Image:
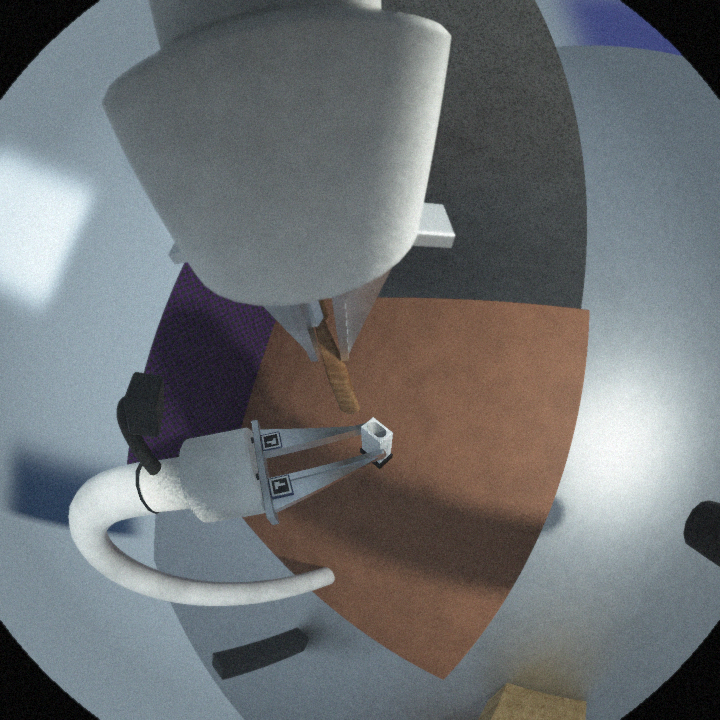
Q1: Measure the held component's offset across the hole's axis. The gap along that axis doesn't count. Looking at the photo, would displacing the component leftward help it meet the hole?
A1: No

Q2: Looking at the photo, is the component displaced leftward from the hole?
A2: Yes

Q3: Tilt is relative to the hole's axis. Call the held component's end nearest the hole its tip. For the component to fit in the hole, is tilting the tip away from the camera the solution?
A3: Yes

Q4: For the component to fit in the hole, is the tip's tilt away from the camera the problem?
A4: No

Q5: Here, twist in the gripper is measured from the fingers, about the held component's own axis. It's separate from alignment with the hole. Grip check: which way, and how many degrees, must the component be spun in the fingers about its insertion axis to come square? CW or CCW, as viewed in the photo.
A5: CCW 14°

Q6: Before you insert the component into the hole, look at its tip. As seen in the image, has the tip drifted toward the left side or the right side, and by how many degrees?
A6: The right side, 10 degrees

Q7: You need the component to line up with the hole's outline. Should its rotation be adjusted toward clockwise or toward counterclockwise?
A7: It should be adjusted toward clockwise.

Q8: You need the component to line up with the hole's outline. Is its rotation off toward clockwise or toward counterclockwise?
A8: It's off toward counterclockwise.
